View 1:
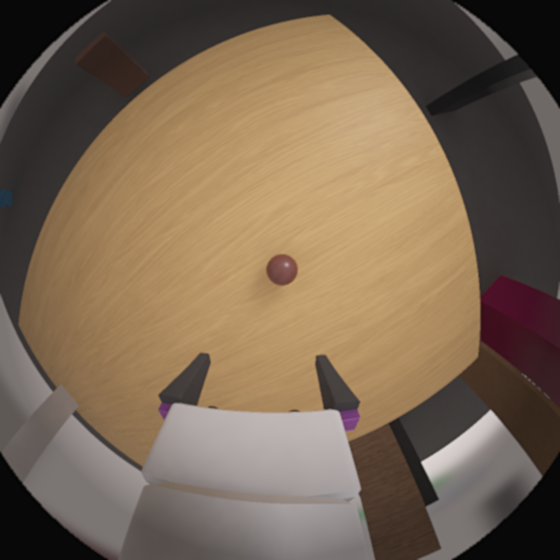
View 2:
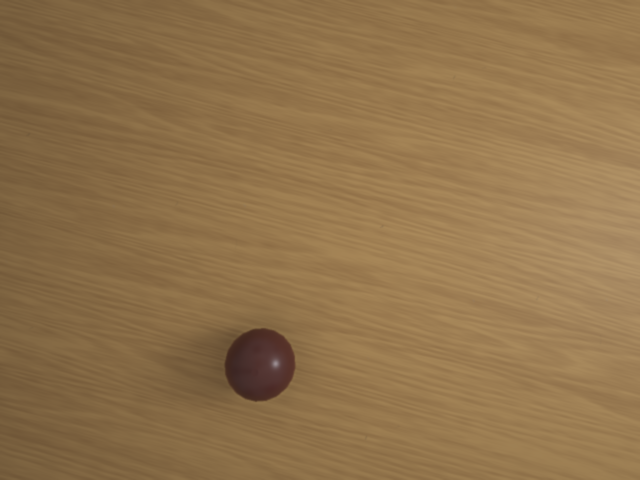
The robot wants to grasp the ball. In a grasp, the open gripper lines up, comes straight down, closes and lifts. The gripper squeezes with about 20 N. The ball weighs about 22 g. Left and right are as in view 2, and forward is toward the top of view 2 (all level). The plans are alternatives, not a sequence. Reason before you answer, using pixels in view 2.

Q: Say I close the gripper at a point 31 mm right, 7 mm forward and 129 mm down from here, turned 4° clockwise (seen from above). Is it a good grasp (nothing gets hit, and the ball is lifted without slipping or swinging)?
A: Open fingertips: (214, 320) and (297, 423)
Their height above the table: 39 mm
Way in: clear.
The fingers overlap it by 2 mm from their tips.
They meet a corner or a slope.
That's too steep for friction to hold.
Answer: No

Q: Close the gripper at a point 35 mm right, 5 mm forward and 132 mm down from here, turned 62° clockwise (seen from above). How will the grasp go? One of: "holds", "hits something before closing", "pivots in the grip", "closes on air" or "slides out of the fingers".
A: Open fingertips: (242, 437) and (284, 312)
Their height above the table: 35 mm
Way in: clear.
The fingers overlap it by 6 mm from their tips.
They meet a corner or a slope.
That's too steep for friction to hold.
Answer: slides out of the fingers
